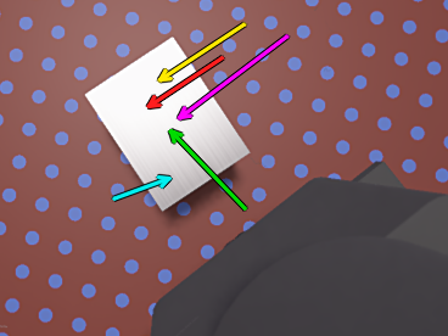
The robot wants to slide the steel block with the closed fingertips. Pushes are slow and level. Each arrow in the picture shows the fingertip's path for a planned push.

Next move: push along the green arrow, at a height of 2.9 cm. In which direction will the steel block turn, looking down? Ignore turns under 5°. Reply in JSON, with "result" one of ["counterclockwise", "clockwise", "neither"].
{"result": "neither"}
